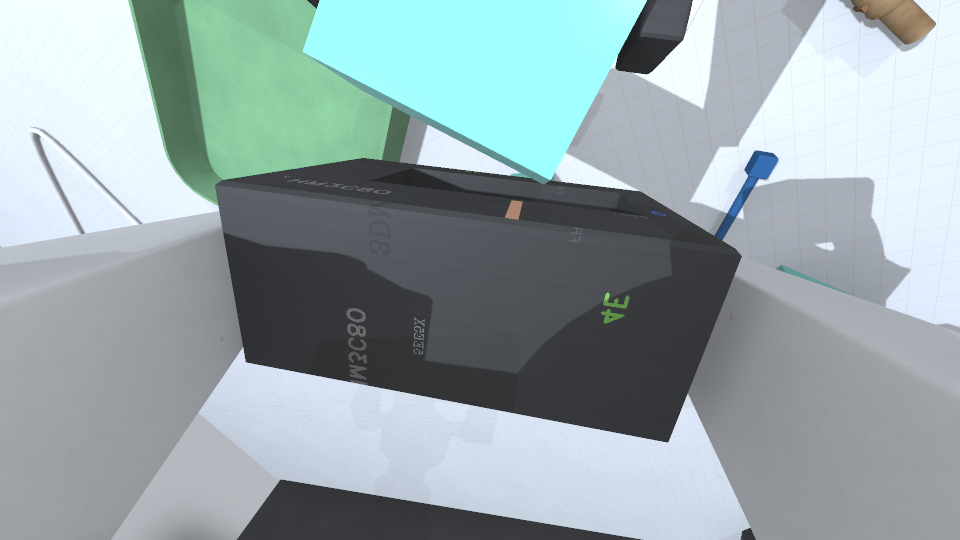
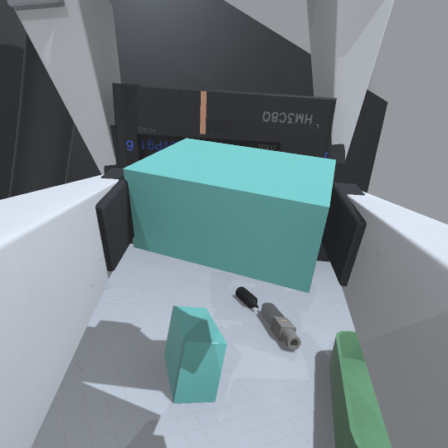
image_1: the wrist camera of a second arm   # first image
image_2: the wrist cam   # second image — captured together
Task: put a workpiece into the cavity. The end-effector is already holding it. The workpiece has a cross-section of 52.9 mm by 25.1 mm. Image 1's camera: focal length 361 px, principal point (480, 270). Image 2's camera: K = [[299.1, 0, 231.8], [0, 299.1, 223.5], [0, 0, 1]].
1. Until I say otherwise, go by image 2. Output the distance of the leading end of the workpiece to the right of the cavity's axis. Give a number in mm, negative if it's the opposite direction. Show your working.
Leading end at (253, 182), cavity at (208, 173)
Gap along the axis ≈ 11.0 mm
Pushed straight in, it lands at (250, 176)
Its miss has a component of 42.1 px right
Scale that way ≈ 2.52 px/mm
Offset = 42.1 / 2.52 = 16.7 mm
Final answer: 16.7

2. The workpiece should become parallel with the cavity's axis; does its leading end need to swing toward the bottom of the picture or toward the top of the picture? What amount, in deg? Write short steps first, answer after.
Leading end at (253, 182)
30 mm back along its center line: (224, 218)
If it were straight, that would be at (262, 206)
The difference has a component of 14.8 px toward the bottom of the picture
At about 3.46 px/mm, that's 14.8 / 3.46 = 4.3 mm
Its back end leans asin(4.3 / 30) = 8° that way, so its leading end points toward the top of the picture
Final answer: Down, 8°

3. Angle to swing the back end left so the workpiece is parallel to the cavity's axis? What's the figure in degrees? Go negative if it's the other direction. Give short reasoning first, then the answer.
Leading end at (253, 182)
30 mm back along its center line: (224, 218)
If it were straight, that would be at (262, 206)
The difference has a component of 37.8 px left
At about 3.63 px/mm, that's 37.8 / 3.63 = 10.4 mm
Its back end leans asin(10.4 / 30) = 20° that way, so its leading end points right
Final answer: -20

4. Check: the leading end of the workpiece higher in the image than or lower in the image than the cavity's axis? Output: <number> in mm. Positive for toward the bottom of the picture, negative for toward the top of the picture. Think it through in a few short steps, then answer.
Leading end at (253, 182), cavity at (208, 173)
Gap along the axis ≈ 11.0 mm
Pushed straight in, it lands at (250, 176)
Its miss has a component of 3.1 px toward the bottom of the picture
Scale that way ≈ 2.51 px/mm
Offset = 3.1 / 2.51 = 1.2 mm
Final answer: 1.2

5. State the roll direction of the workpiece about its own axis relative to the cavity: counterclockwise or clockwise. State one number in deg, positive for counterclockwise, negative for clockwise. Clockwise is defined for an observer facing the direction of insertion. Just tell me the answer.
-1

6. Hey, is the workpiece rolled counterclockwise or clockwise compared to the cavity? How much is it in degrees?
Clockwise, 1°
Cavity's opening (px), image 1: (509, 187)
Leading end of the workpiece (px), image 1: (440, 128)
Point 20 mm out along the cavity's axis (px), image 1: (521, 90)
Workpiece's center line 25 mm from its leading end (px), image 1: (492, 12)
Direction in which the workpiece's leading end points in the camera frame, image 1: [-0.45, 0.86, 0.23]
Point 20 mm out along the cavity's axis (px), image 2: (205, 184)
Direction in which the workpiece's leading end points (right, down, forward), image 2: [0.33, -0.46, 0.83]
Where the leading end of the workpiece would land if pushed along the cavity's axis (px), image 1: (438, 178)

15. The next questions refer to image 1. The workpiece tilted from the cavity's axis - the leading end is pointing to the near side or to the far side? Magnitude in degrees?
Near side, 7°
